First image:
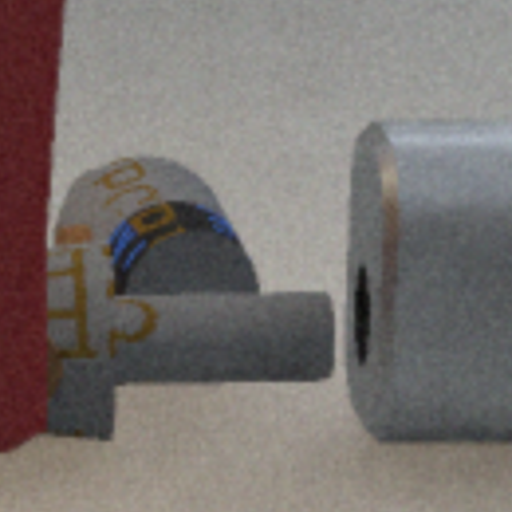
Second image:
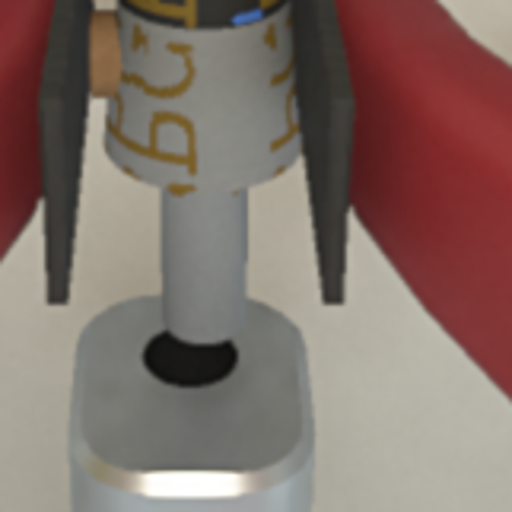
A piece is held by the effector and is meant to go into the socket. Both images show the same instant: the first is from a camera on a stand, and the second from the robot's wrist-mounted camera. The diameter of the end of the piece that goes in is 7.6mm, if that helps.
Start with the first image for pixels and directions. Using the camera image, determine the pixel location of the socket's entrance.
(362, 315)
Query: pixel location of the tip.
(329, 336)
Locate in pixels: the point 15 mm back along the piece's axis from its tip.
(150, 339)
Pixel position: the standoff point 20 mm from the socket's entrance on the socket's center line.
(121, 316)
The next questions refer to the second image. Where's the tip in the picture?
(204, 318)
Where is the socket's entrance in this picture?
(190, 355)
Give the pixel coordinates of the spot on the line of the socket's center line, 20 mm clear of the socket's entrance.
(190, 164)
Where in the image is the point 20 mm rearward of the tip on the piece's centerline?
(203, 123)
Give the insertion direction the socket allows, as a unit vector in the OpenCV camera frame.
[0.00, 0.91, 0.42]
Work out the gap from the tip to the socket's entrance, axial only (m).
0.0025
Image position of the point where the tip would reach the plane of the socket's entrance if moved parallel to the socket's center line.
(204, 341)
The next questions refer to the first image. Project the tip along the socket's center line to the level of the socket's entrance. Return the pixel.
(358, 335)
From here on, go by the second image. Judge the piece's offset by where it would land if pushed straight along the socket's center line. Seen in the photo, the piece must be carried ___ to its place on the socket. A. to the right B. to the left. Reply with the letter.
B
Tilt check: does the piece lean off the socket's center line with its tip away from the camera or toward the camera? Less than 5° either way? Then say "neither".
neither
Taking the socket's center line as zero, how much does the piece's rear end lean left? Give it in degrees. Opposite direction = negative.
1
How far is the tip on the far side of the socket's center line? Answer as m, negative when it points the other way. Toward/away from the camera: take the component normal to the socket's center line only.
0.0021
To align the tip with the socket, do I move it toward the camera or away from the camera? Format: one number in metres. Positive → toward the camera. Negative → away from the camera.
0.0021
